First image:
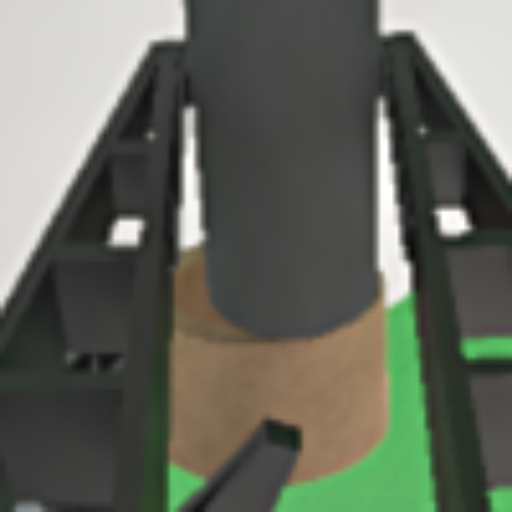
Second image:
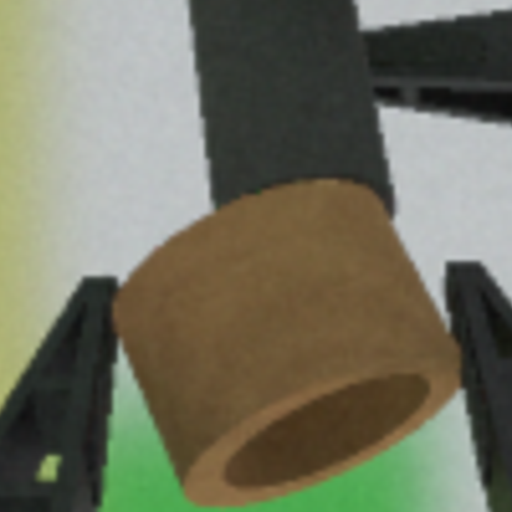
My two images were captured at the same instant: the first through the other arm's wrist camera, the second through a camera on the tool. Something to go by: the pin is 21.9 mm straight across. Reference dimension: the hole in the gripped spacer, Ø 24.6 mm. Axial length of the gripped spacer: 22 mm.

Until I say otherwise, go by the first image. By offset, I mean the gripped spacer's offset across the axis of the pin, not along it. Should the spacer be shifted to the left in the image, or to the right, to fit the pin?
It should be shifted to the right.

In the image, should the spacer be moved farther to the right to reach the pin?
Yes
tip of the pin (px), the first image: (291, 280)
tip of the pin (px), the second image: (306, 221)
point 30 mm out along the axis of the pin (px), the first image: (298, 435)
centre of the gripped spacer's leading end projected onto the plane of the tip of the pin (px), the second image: (241, 212)
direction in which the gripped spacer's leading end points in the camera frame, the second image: [-0.42, -0.80, 0.43]
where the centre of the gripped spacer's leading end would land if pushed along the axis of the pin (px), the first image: (258, 242)

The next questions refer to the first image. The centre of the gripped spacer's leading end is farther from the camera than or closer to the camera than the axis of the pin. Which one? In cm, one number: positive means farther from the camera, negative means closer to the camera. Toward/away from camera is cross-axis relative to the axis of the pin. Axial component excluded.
0.8

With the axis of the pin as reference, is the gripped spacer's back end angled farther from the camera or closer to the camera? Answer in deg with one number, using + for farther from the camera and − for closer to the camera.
-16

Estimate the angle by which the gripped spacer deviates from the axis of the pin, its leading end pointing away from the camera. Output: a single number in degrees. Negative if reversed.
16
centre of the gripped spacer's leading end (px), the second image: (249, 268)
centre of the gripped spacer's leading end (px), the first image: (260, 283)
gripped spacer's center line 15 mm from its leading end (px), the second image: (302, 381)
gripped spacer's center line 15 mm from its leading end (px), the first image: (266, 379)
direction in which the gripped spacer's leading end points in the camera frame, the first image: [-0.03, -0.97, -0.26]
